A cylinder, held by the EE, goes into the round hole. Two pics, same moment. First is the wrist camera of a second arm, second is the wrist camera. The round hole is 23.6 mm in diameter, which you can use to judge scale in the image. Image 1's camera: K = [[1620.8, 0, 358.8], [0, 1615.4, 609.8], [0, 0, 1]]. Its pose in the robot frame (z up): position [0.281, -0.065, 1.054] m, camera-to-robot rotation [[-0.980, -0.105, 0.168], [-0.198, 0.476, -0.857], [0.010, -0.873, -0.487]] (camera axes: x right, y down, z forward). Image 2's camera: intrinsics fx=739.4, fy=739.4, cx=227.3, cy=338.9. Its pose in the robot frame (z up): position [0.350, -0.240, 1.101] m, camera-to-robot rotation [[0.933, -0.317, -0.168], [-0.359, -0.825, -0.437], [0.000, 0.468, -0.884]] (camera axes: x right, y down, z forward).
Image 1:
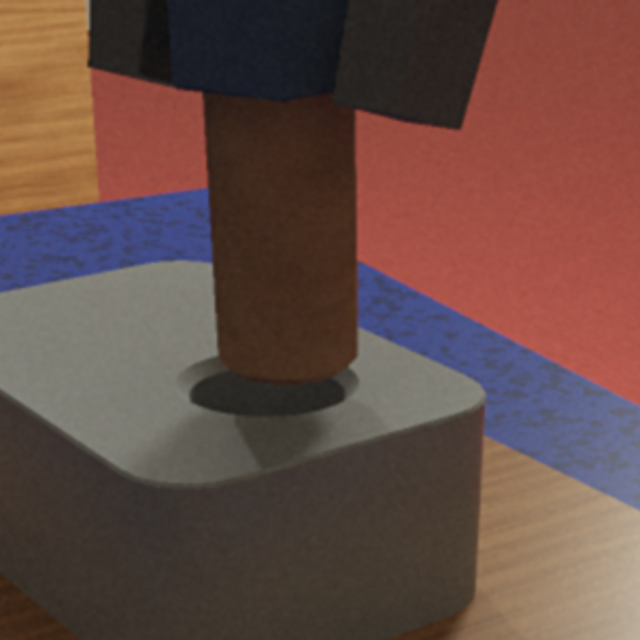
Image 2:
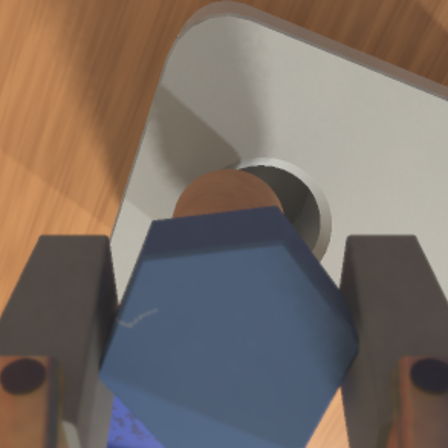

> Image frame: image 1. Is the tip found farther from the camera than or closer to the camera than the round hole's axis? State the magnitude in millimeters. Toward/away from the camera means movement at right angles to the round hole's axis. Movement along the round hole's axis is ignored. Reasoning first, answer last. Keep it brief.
Image 1: tip at [288, 361], round hole at [267, 381]
Image 2: tip at [228, 222], round hole at [260, 229]
Let g be the gap along the axis, d the offset away from image 1's camera, and s the offset to the right in image 1
s ≈ 3.2 mm
In image 1 it looks 2.9 mm out along the axis: 0.93 g + 0.36 d = 2.9
In image 2 it looks -1.8 mm out along the axis: 0.34 g + 0.83 d + 0.44 s = -1.8
Solving: g = 5.5 mm, d = -6.1 mm
Answer: Closer, 6.1 mm
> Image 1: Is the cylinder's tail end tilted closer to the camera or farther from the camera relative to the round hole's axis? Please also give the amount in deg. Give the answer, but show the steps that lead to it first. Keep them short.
Tip at [288, 361]
30 mm back along its center line: [281, 155]
If it were straight, that would be at [286, 153]
The difference has a component of 1.9 px closer to the camera
At about 1.77 px/mm, that's 1.9 / 1.77 = 1.1 mm
Its tail end leans asin(1.1 / 30) = 2° that way, so its tip points farther from the camera
Answer: Closer, 2 degrees
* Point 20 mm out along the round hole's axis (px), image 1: [265, 251]
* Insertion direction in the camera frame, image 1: [-0.01, 0.87, 0.49]
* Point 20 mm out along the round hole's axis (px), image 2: [264, 269]
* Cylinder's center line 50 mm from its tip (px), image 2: [227, 340]
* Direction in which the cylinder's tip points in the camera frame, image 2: [0.00, -0.43, 0.90]
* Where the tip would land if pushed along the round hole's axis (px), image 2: [228, 213]
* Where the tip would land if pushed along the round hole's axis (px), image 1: [289, 396]
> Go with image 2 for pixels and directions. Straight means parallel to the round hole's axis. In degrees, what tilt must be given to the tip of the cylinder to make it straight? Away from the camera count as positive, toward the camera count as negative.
-2°
